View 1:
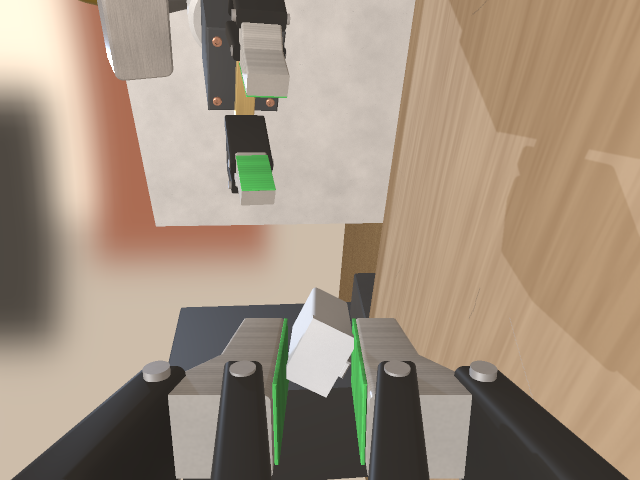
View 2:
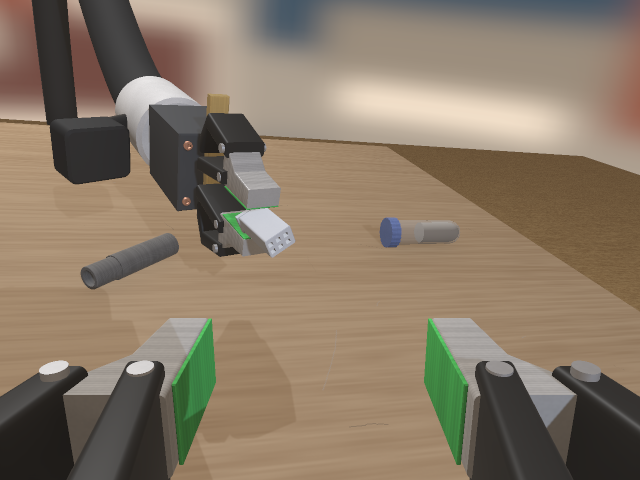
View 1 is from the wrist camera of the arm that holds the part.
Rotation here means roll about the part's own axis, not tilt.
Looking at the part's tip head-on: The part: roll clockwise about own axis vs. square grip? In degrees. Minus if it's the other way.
-27
